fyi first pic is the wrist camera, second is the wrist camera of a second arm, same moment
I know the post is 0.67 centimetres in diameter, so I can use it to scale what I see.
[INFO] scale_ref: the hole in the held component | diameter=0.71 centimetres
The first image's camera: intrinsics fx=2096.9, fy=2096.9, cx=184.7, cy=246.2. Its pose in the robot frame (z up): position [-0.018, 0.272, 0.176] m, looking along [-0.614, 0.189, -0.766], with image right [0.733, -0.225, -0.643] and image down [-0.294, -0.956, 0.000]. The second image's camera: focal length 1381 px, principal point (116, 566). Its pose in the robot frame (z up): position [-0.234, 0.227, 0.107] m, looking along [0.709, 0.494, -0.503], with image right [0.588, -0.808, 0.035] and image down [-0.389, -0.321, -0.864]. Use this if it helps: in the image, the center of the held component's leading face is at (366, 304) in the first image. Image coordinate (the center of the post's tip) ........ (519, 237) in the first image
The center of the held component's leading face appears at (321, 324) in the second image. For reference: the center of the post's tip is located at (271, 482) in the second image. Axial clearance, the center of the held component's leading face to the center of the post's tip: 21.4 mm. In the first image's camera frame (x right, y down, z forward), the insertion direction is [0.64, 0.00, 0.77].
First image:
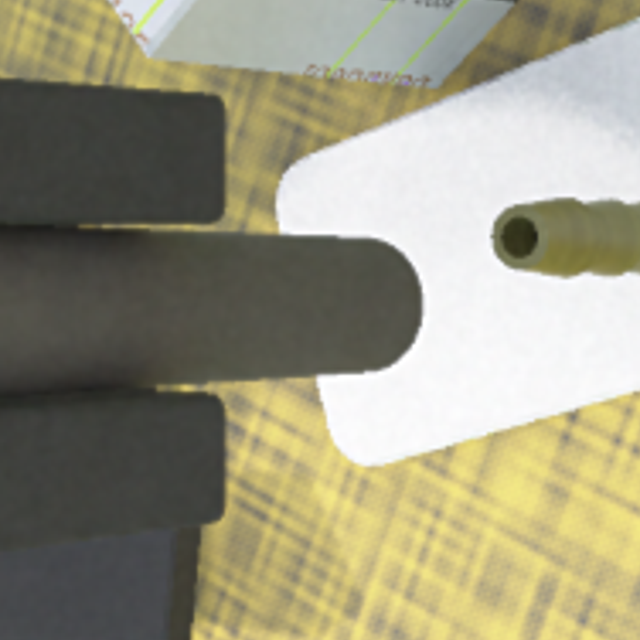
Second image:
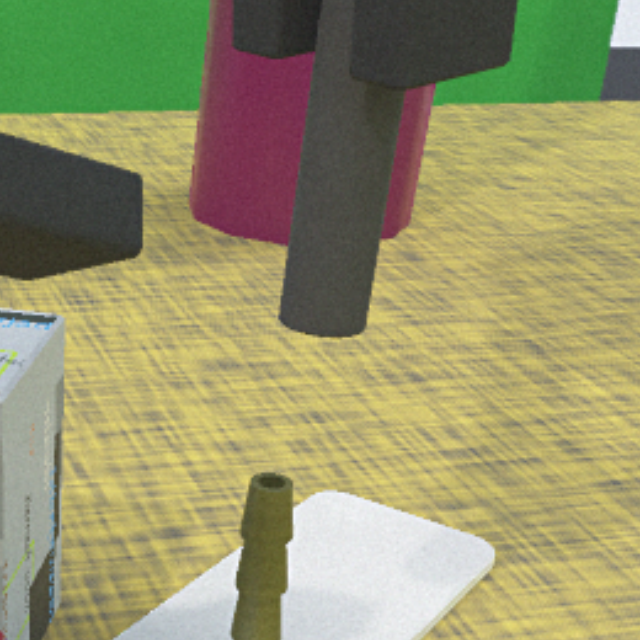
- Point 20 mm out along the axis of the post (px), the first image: (374, 236)
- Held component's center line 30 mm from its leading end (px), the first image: (104, 308)
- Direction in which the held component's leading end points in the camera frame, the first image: [0.59, 0.01, 0.81]
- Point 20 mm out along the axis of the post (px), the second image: (287, 324)
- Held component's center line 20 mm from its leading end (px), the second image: (350, 139)
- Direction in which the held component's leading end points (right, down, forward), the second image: [-0.08, 0.89, 0.46]
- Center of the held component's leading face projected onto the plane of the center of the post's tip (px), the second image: (301, 497)
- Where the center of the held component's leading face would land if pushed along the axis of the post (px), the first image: (523, 299)
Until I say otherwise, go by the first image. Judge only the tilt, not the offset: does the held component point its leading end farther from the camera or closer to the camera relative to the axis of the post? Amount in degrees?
Farther, 4°
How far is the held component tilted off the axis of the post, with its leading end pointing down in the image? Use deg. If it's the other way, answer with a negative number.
1
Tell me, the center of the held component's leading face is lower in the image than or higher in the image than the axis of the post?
Lower
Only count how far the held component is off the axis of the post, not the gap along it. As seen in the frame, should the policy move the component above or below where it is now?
Above
